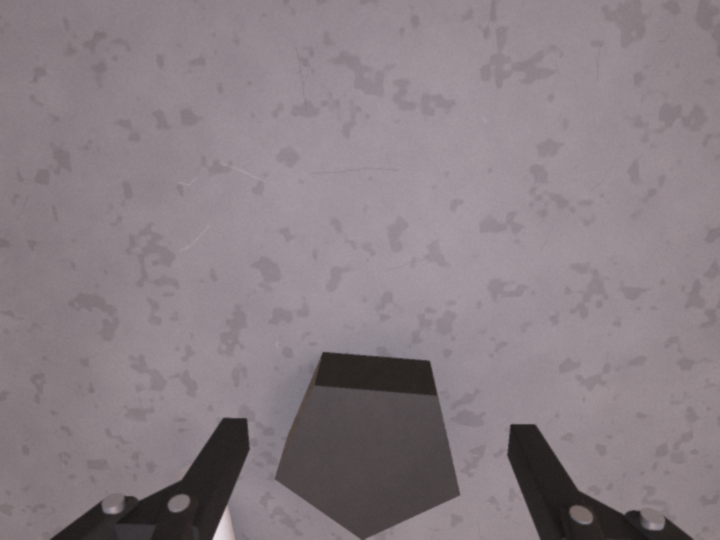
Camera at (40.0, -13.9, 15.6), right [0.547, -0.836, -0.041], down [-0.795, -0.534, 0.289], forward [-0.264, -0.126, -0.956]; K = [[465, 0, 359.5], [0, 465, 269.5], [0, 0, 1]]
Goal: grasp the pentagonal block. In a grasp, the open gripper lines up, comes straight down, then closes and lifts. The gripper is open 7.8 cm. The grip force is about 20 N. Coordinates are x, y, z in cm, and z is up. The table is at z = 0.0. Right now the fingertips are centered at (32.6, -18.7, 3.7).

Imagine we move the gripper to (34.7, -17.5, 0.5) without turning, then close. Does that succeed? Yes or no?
No

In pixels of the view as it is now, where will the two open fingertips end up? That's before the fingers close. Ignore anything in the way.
(270, 319) and (493, 322)

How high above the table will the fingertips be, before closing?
0.5 cm

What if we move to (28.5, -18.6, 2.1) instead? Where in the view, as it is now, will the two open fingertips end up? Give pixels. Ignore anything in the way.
(201, 486) and (419, 492)

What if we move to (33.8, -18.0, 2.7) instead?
(255, 378) and (505, 382)

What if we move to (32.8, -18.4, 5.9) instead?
(219, 476) and (528, 484)

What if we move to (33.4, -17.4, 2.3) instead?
(234, 371) and (477, 375)

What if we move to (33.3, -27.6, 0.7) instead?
(478, 487) and (687, 493)

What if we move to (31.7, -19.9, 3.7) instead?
(267, 474) and (520, 481)
